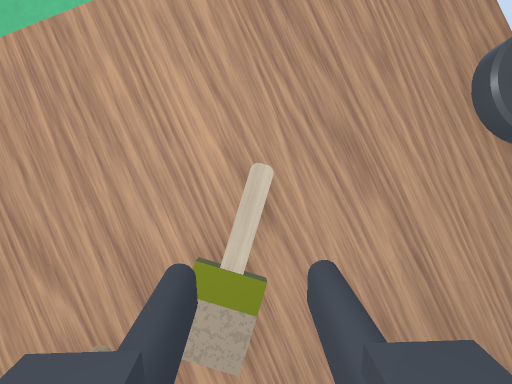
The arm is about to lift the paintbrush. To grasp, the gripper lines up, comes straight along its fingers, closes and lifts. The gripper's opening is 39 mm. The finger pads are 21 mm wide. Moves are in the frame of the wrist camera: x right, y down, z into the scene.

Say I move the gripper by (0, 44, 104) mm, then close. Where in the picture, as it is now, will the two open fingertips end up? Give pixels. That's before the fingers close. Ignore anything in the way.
(229, 294) and (280, 293)

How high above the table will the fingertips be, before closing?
7 mm

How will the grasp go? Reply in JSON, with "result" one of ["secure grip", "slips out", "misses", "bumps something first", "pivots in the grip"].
{"result": "bumps something first"}

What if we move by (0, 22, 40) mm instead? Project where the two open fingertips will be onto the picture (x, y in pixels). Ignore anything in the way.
(215, 302) and (291, 300)

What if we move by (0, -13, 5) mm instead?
(200, 247) and (303, 244)

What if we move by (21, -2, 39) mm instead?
(256, 254) and (332, 252)

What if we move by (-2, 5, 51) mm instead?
(215, 262) and (285, 260)
